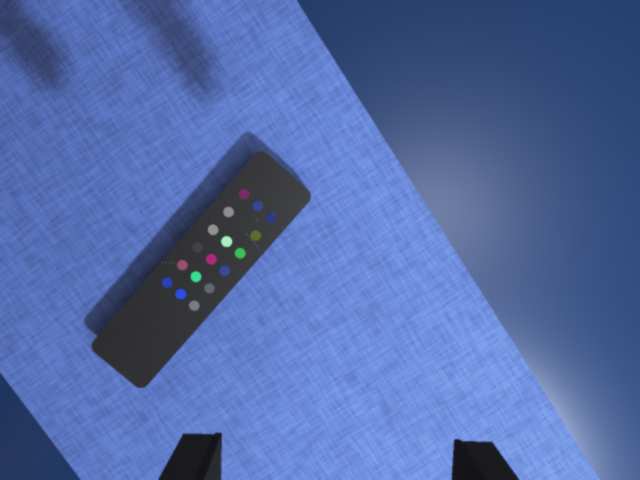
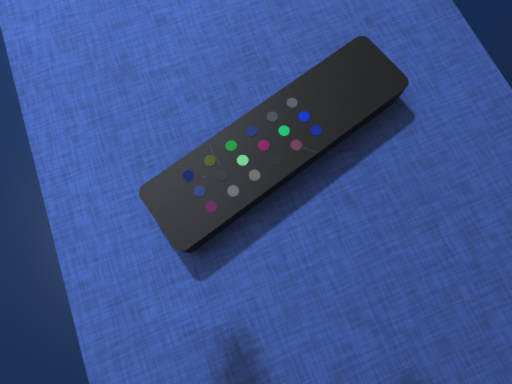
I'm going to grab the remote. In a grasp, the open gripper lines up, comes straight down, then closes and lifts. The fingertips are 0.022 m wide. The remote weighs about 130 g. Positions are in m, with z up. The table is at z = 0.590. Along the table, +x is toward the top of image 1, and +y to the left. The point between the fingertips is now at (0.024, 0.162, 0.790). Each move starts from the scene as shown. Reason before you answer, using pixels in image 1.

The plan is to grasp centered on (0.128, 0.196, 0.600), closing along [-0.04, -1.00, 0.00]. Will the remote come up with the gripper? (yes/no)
Open fingertips: (222, 164) and (326, 168)
Their height above the table: 0.010 m
Way in: clear.
The fingers overlap it by 0.009 m from their tips.
They meet a corner or a slope.
That's too steep for friction to hold.
Answer: no

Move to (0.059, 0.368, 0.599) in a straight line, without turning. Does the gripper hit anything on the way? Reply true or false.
Path of the gripper's tip: (336, 469) to (27, 266)
Height above the table: 0.200 m to 0.009 m
Nothing is in the way.
Answer: false

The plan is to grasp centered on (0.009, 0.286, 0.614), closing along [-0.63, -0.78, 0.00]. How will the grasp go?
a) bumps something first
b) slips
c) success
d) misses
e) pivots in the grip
Open fingertips: (97, 310) and (182, 374)
Their height above the table: 0.024 m
Way in: clear.
Between the pads: nothing. They close 0.005 m short of it.
Answer: d

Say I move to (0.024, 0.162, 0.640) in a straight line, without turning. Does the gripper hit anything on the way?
Path of the gripper's tip: (336, 469) to (325, 331)
Height above the table: 0.200 m to 0.050 m
Nothing is in the way.
Answer: No.

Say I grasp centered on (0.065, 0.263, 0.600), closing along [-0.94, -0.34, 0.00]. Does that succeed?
Open fingertips: (160, 208) and (197, 304)
Their height above the table: 0.010 m
Way in: a finger hits the remote at (180, 312).
Answer: No.

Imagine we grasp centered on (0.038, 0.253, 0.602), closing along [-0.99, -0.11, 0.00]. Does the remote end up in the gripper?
Open fingertips: (186, 246) and (200, 346)
Their height above the table: 0.012 m
Way in: a finger hits the remote at (199, 245).
Answer: No.

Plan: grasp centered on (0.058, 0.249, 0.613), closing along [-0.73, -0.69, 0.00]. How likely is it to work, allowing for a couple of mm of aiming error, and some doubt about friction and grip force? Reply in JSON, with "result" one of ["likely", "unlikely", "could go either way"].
Open fingertips: (155, 232) and (230, 308)
Their height above the table: 0.023 m
Way in: clear.
Between the pads: nothing. They close 0.004 m short of it.
Answer: {"result": "unlikely"}

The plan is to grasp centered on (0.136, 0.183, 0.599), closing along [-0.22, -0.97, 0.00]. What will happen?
Open fingertips: (242, 142) and (343, 165)
Their height above the table: 0.009 m
Way in: clear.
The fingers overlap it by 0.010 m from their tips.
They only catch its edge, so the first finger pushes it aside.
Answer: A finger catches its edge, and pushes it aside.
